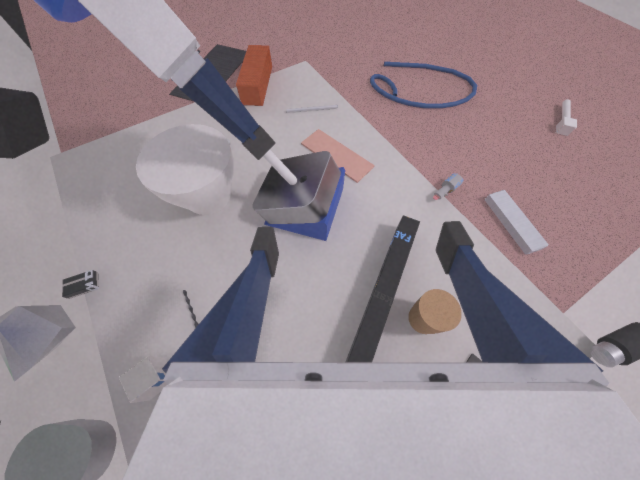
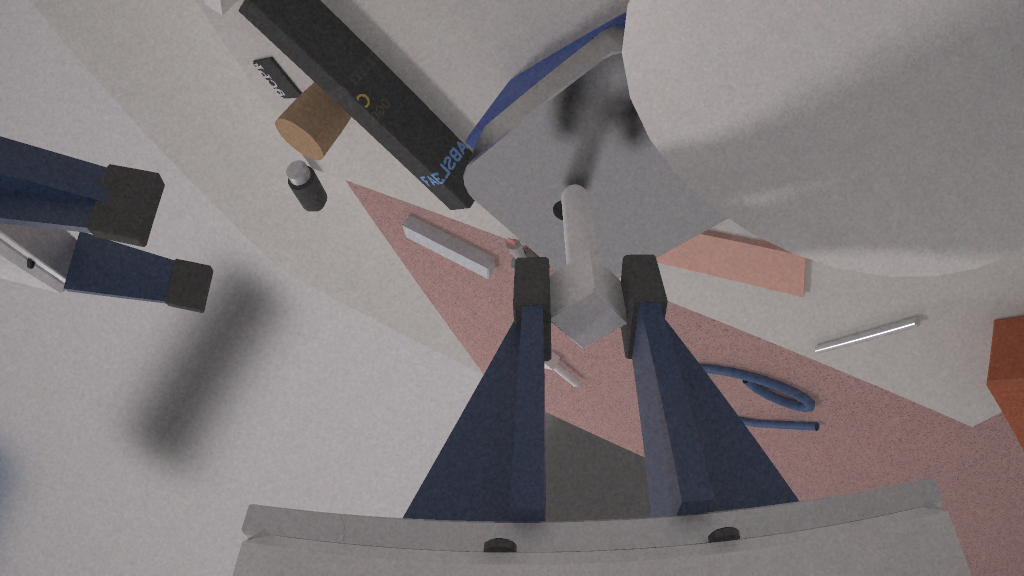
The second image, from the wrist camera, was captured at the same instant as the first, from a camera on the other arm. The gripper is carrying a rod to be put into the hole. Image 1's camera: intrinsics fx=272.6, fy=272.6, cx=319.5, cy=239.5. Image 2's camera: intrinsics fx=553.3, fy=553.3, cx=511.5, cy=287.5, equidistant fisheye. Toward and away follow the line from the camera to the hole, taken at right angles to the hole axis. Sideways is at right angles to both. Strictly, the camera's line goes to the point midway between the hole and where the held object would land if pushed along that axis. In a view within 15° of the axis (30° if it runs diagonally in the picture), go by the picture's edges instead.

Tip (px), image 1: [295, 183]
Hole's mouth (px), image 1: [303, 179]
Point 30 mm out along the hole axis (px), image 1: [284, 154]
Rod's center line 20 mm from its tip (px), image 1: [280, 168]
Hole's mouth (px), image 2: [565, 210]
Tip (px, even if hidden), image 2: [574, 191]
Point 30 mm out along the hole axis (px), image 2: [556, 275]
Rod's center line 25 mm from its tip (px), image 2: [579, 238]
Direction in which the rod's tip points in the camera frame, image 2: [0.03, -0.65, 0.76]
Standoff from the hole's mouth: 0.3 mm
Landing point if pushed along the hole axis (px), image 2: [574, 190]
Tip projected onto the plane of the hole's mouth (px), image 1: [295, 183]
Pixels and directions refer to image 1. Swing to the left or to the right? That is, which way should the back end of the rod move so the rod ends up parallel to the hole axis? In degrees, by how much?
5° right
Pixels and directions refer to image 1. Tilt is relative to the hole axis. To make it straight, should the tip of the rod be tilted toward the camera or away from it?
The tip should be tilted 8° away from the camera.
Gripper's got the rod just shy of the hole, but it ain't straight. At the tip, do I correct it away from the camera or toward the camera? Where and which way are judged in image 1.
Away
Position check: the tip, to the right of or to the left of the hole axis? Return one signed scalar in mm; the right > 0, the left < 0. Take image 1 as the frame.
-8.0
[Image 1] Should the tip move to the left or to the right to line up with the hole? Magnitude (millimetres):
8.0 mm right
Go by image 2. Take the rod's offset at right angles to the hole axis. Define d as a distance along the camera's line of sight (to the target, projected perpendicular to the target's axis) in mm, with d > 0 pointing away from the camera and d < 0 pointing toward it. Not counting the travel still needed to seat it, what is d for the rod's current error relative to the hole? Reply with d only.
-8.1
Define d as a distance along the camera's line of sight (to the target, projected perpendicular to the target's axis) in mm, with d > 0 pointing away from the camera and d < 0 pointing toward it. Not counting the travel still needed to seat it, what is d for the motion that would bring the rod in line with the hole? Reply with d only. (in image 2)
8.1
